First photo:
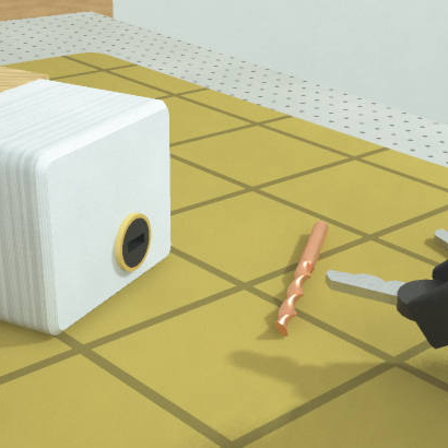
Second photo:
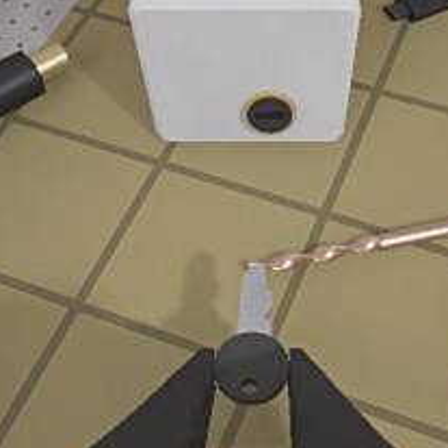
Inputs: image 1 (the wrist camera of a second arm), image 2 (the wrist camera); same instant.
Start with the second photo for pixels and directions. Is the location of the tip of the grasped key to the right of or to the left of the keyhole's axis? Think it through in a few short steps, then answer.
Tip at [260, 268], keyhole at [269, 115]
Gap along the axis ≈ 60.5 mm
Pushed straight in, it lands at [262, 104]
Its miss has a component of 7.4 px to the left
Scale that way ≈ 3.15 px/mm
Offset = 7.4 / 3.15 = 2.3 mm
So: left
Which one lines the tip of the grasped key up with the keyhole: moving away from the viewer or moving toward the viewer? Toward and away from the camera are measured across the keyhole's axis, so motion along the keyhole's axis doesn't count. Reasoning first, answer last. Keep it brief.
The second photo: tip at [260, 268], keyhole at [269, 115]
The first photo: tip at [327, 276], keyhole at [136, 242]
Let g be the gap along the axis, d the offset away from the second photo's camera, and s the offset to the right in the second photo
s ≈ -2.3 mm
In the second photo it looks 38.2 mm out along the axis: 0.69 g + 0.73 d + 0.01 s = 38.2
In the first photo it looks -3.0 mm across the axis (down is positive): 0.89 d - 0.45 s = -3.0
Solving: g = 60.2 mm, d = -4.5 mm
So: away
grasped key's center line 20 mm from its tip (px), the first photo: [397, 293]
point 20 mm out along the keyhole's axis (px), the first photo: [196, 257]
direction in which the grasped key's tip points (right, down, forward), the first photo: [-0.88, -0.24, 0.40]
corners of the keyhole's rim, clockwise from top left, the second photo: [255, 111], [284, 111], [283, 119], [255, 119]
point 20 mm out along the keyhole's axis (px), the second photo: [269, 164]
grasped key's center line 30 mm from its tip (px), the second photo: [251, 368]
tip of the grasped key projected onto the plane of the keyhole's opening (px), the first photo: [131, 230]
